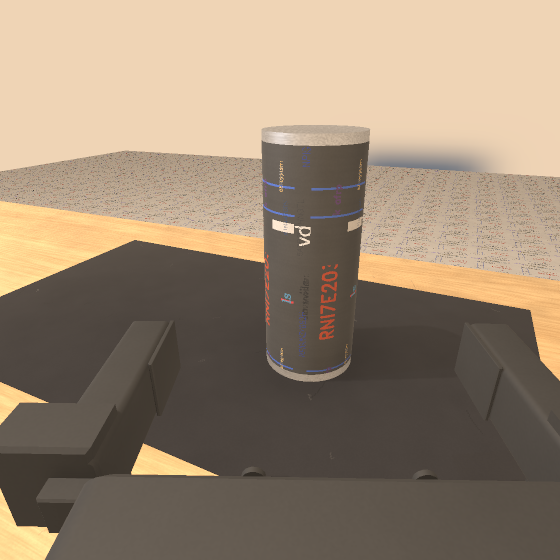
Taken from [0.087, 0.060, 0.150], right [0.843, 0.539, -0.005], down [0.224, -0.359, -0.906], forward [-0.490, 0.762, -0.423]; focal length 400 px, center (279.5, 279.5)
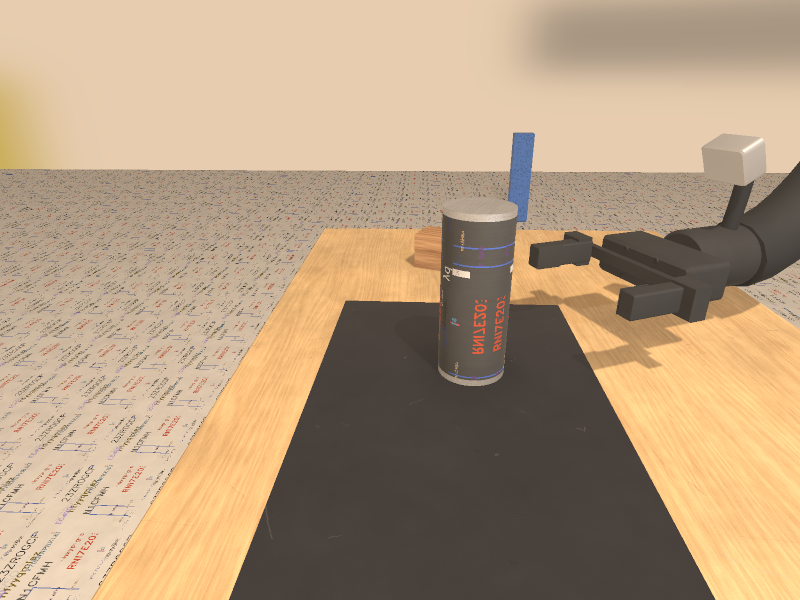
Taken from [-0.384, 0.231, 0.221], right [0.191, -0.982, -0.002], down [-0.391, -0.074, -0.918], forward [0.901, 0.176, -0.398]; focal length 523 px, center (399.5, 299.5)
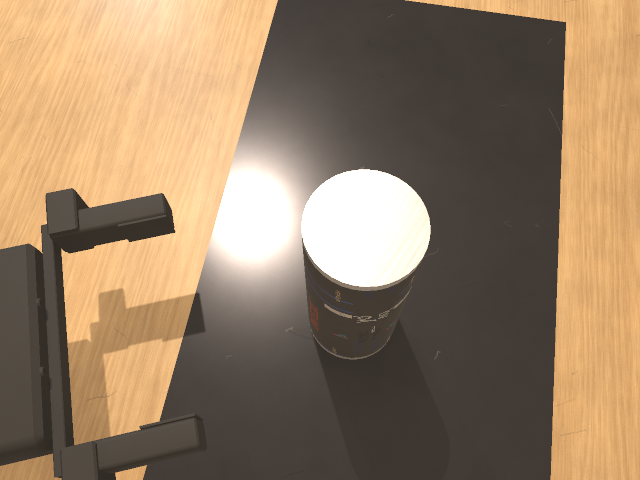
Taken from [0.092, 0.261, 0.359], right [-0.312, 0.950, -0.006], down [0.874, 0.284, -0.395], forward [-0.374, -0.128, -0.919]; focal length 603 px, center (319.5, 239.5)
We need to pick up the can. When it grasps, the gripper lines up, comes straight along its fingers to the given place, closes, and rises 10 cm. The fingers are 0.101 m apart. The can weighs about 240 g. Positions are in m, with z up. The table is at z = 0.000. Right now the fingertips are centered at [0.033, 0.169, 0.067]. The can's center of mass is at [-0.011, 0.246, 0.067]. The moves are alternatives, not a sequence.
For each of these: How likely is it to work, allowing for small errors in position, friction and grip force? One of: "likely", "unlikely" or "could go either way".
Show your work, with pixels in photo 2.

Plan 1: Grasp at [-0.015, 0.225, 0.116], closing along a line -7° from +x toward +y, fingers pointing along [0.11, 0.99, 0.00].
Open fingertips: [498, 254] and [515, 215]
Their height above the table: 0.116 m
Way in: clear.
The fingers overlap it by 0.005 m from their tips.
They meet a corner or a slope.
That's too steep for friction to hold.
Answer: unlikely

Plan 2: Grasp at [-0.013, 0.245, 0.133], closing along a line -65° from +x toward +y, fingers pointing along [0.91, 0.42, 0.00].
Open fingertips: [412, 211] and [545, 202]
Their height above the table: 0.133 m
Way in: clear.
The fingers overlap it by 0.025 m from their tips.
Width at the pads: 0.052 m
Once gripped, the pads press on it about 5° from head-on.
Weight: about 240 g
Center of mass: [474, 292]
The pads can hold that.
Answer: likely

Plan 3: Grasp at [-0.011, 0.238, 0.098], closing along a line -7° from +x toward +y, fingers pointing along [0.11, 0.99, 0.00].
Open fingertips: [475, 277] and [496, 235]
Their height above the table: 0.098 m
Way in: clear.
The fingers overlap it by 0.019 m from their tips.
Width at the pads: 0.049 m
Once gripped, the pads press on it about 20° from head-on.
Weight: about 240 g
Center of mass: [474, 292]
The pads can hold that.
Answer: likely

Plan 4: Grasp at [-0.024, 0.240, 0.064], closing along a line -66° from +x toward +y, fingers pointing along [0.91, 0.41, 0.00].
Open fingertips: [415, 309] and [543, 296]
Their height above the table: 0.064 m
Way in: clear.
The fingers overlap it by 0.013 m from their tips.
They meet a corner or a slope.
That's too steep for friction to hold.
Answer: unlikely

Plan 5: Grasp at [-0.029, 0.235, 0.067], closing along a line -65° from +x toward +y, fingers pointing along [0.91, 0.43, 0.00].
Open fingertips: [421, 309] and [550, 295]
Their height above the table: 0.067 m
Way in: clear.
The fingers overlap it by 0.006 m from their tips.
They only catch its edge, so the first finger pushes it aside.
Answer: unlikely

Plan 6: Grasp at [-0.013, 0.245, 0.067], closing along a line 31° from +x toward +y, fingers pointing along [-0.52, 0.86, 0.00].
Open fingertips: [448, 271] and [511, 319]
Their height above the table: 0.067 m
Way in: clear.
The fingers overlap it by 0.027 m from their tips.
Width at the pads: 0.052 m
Once gripped, the pads press on it head-on.
Weight: about 240 g
Center of mass: [474, 292]
The pads can hold that.
Answer: likely

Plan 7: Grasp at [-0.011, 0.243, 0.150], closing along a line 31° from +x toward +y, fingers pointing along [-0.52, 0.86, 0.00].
Open fingertips: [454, 171] and [525, 198]
Their height above the table: 0.150 m
Way in: clear.
Between the pads: nothing. They close 0.005 m to the side of it.
Answer: unlikely

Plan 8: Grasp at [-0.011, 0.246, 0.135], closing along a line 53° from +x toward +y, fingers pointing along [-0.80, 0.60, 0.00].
Open fingertips: [429, 192] and [540, 216]
Their height above the table: 0.135 m
Way in: clear.
The fingers overlap it by 0.026 m from their tips.
Width at the pads: 0.052 m
Once gripped, the pads press on it head-on.
Weight: about 240 g
Center of mass: [474, 292]
The pads can hold that.
Answer: likely
